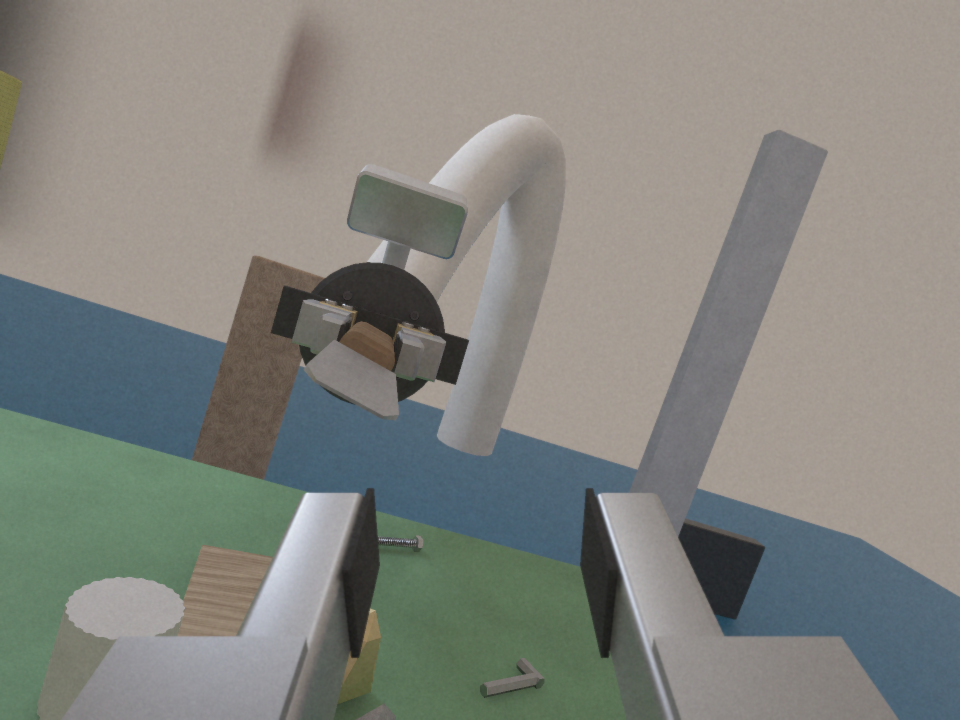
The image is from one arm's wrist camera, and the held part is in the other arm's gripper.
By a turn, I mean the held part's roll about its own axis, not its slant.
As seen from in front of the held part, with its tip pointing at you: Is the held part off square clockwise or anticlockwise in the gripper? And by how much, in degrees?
Clockwise, 14°
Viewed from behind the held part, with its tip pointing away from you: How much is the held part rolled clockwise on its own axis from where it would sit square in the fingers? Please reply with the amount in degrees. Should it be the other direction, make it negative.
-14
